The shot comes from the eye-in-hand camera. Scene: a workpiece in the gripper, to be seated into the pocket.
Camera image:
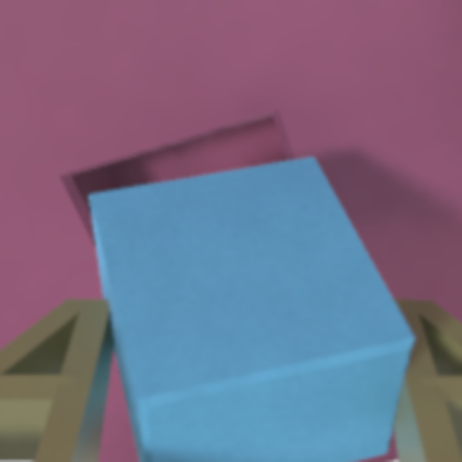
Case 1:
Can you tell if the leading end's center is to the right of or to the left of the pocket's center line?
Right
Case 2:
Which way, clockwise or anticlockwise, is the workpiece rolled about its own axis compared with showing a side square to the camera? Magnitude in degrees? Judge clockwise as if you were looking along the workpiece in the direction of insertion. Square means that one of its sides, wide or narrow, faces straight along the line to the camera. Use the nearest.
Clockwise, 14°
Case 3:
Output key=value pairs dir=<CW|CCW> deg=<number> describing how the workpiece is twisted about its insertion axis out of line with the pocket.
dir=CW deg=17
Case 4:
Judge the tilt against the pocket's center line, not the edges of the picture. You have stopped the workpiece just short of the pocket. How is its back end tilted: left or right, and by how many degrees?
Right, 15°
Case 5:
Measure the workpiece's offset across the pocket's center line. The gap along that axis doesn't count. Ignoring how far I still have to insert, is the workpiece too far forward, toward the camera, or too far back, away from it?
It's too far forward.
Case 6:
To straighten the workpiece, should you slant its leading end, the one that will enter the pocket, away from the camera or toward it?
away
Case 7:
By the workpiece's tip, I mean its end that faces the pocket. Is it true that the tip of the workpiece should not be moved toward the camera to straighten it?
Yes
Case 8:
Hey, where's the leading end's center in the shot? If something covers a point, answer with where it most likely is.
(204, 231)
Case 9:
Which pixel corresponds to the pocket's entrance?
(195, 213)
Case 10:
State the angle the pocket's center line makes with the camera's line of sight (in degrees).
33°
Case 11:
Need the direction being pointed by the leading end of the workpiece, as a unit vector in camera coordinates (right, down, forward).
[-0.27, -0.65, 0.71]
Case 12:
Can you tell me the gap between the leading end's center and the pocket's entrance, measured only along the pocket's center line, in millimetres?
10 mm
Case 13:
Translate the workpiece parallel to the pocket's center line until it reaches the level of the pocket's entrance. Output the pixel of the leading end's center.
(205, 182)
